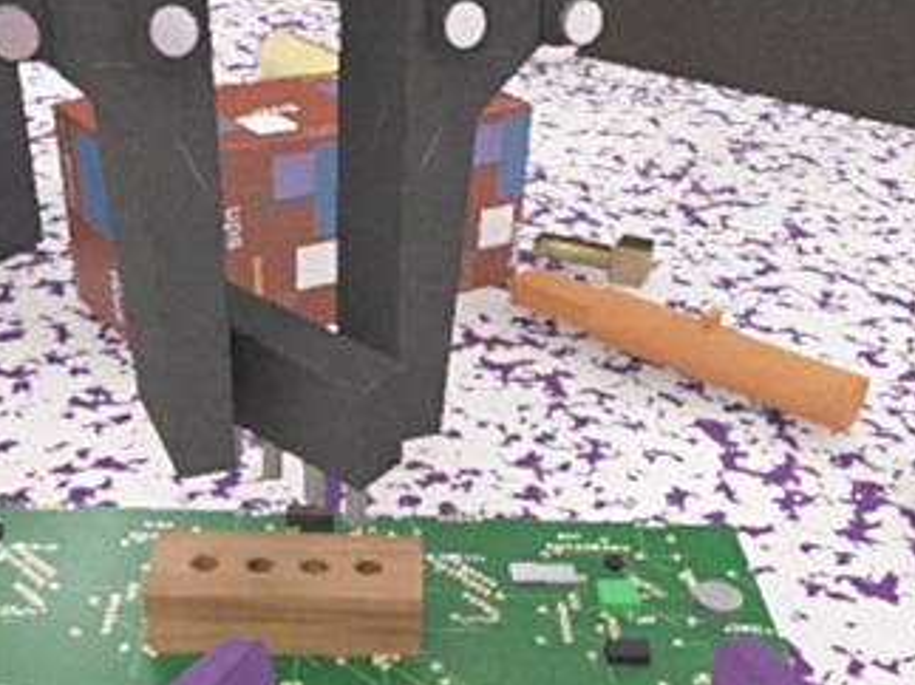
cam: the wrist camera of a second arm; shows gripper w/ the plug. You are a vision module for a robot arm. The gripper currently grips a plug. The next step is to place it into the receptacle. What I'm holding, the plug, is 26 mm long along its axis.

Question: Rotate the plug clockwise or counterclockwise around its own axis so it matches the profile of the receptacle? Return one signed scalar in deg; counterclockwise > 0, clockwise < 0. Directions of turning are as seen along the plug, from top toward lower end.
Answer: 39
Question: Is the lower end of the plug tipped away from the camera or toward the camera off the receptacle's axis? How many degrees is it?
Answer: 5 deg away
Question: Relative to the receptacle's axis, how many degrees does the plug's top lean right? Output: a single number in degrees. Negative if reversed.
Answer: -1
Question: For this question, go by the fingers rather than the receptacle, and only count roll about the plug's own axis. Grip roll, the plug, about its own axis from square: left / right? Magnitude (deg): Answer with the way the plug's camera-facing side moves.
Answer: 29 deg right
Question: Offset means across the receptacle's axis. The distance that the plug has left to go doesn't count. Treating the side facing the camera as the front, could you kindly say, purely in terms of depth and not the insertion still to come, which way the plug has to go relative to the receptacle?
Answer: Toward the front
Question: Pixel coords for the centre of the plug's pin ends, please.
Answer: (293, 486)
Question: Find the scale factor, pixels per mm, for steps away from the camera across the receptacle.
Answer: 4.0
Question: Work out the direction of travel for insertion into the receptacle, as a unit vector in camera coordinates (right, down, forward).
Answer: [-0.08, 0.80, 0.59]
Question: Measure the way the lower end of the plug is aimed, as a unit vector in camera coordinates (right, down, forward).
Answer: [-0.09, 0.74, 0.66]
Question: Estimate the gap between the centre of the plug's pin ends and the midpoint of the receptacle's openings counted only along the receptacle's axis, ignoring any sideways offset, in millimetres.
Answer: 10.0
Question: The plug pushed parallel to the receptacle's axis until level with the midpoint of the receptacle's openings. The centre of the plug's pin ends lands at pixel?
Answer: (294, 541)
